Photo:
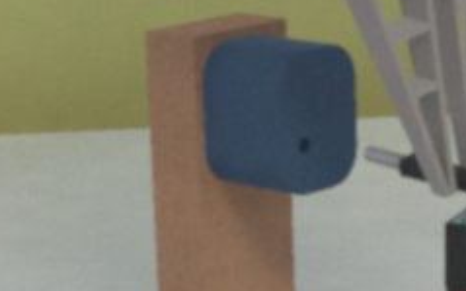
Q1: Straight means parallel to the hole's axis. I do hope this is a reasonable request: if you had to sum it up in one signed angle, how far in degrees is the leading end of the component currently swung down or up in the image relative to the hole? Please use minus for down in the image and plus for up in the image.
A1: +5°

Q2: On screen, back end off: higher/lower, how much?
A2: Lower, 5°

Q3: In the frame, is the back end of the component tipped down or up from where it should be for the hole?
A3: down

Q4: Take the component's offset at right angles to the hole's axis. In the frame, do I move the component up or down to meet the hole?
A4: down

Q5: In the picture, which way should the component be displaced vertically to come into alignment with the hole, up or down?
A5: Down

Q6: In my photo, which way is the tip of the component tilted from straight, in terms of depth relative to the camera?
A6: Toward the camera

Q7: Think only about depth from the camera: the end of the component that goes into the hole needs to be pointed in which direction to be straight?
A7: Away from the camera
